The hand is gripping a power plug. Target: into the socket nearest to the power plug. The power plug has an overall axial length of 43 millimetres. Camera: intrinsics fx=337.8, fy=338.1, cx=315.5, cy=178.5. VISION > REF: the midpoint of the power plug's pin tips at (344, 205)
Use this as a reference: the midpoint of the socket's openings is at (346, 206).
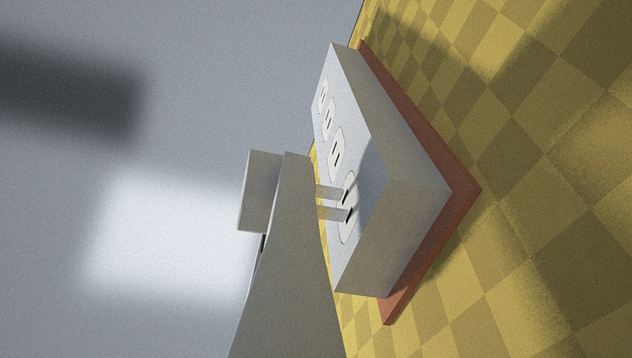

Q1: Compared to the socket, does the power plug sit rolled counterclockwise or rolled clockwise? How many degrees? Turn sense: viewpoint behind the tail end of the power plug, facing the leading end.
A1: 6° clockwise

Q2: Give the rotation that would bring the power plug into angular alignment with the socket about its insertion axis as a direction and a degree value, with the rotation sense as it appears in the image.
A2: anticlockwise 6 deg

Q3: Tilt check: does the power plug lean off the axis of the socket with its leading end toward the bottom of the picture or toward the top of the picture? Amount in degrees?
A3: 2° up

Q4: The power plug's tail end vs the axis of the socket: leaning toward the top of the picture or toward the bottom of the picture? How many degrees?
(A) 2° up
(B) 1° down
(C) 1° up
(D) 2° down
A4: D

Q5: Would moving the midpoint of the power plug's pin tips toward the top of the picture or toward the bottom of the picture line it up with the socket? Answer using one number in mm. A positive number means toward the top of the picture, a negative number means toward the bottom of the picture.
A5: 0.0

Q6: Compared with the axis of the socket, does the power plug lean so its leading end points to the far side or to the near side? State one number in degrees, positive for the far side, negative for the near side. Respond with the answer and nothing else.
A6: 2

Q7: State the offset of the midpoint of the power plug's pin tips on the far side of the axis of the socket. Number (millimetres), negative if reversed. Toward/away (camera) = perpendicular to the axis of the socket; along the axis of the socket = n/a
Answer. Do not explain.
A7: 0.0
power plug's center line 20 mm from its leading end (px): (298, 197)
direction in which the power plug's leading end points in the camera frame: [0.96, 0.17, 0.23]
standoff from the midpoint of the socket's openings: 1.3 mm
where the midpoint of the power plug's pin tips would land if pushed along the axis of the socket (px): (346, 206)
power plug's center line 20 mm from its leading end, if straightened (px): (298, 196)
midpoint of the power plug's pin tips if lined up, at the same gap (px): (344, 205)
